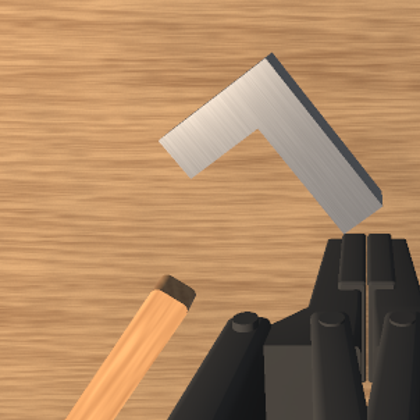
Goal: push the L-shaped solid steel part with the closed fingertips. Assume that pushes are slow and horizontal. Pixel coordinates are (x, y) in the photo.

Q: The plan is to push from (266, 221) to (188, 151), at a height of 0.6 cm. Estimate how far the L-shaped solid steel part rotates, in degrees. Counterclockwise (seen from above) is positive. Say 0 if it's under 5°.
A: -22
